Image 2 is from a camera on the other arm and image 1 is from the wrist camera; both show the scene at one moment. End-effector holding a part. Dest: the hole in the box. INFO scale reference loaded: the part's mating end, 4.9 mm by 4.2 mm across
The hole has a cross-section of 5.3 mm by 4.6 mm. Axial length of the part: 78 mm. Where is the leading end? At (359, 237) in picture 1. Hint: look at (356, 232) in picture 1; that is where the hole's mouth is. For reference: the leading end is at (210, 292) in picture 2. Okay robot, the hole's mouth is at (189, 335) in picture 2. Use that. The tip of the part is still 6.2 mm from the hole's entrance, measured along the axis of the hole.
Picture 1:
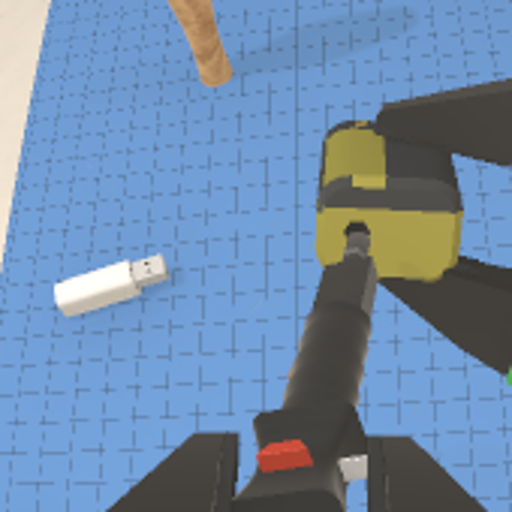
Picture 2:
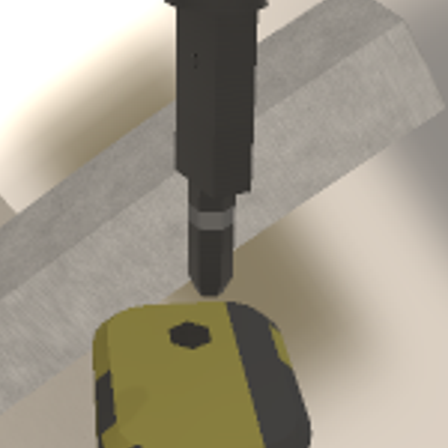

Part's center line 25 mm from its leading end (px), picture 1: (343, 304)
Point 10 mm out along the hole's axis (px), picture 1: (356, 256)
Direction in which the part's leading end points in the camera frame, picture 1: [0.15, -0.55, 0.82]
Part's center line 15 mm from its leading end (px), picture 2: (212, 165)
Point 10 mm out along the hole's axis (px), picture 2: (193, 262)
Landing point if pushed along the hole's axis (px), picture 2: (207, 336)
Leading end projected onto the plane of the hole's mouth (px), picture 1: (359, 223)
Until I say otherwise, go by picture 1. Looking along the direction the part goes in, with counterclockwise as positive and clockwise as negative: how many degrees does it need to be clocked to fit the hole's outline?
-19°
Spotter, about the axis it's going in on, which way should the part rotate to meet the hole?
Clockwise
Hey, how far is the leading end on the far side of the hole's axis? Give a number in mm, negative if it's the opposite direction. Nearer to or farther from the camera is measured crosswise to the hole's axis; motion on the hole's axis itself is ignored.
-1.9
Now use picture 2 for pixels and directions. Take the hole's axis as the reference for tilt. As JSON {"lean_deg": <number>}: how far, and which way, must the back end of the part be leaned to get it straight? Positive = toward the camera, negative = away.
{"lean_deg": 6}
